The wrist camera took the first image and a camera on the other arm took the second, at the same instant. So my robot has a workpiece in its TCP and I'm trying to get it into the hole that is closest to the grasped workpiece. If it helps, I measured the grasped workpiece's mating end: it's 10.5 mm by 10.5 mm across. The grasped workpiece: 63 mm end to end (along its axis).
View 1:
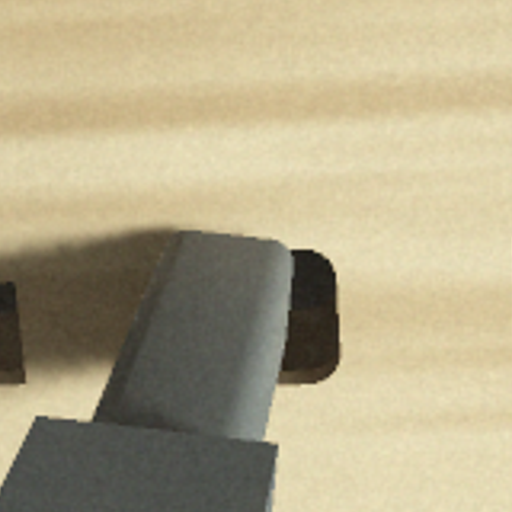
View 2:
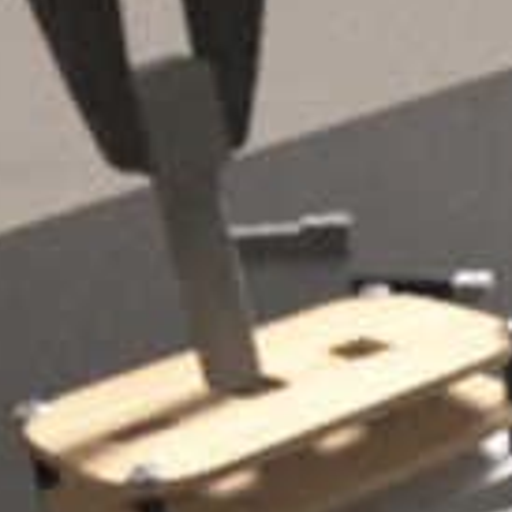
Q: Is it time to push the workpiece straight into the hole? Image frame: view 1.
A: No. Swing the workpiece's rear end 4.4° to the right, pivoting on its leading end. Roll it 8.7° anticlockwise, as seen from its rear end. Shift the workpiece 3.5 mm to the right and 2.8 mm further from the camera. Then push it straight in.
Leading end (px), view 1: (225, 295)
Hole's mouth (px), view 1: (266, 319)
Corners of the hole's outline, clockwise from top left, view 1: (189, 255), (334, 247), (342, 382), (200, 390)
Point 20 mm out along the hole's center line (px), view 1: (264, 413)
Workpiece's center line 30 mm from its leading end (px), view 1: (178, 444)
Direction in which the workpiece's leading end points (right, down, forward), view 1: [0.06, -0.38, 0.92]
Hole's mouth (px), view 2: (256, 387)
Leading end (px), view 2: (233, 378)
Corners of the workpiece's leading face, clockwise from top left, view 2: (199, 380), (245, 362), (267, 376), (220, 394)
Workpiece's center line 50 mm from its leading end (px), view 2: (174, 135)
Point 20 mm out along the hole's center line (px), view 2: (241, 293)
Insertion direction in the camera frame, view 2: [0.11, 0.90, 0.42]
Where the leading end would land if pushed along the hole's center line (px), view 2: (235, 388)
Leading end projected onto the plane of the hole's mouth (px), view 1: (226, 286)
